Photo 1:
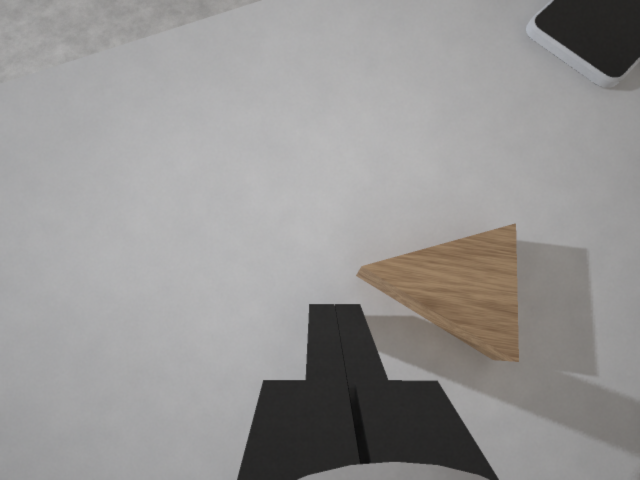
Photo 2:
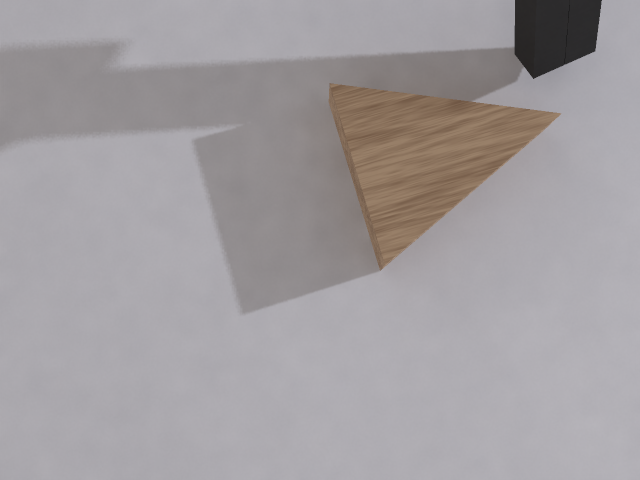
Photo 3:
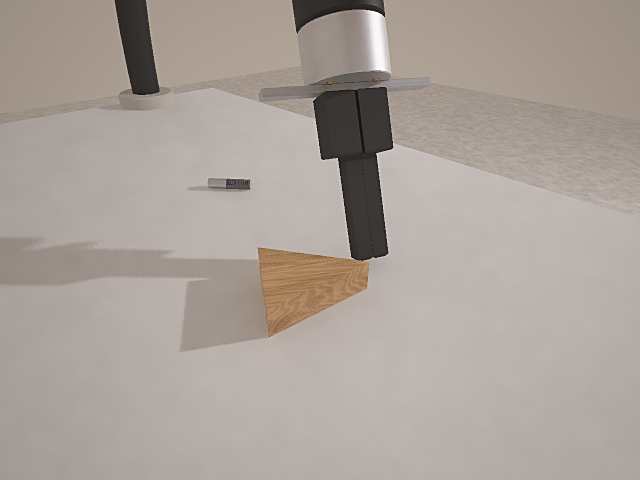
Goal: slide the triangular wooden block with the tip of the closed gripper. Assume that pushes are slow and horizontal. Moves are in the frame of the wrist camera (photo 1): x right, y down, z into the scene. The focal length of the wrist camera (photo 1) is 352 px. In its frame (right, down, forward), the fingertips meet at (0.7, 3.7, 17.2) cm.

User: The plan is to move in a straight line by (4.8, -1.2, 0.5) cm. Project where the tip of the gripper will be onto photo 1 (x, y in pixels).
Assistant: (429, 290)

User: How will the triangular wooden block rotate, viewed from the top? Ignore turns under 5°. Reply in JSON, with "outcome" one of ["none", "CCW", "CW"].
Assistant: {"outcome": "CW"}
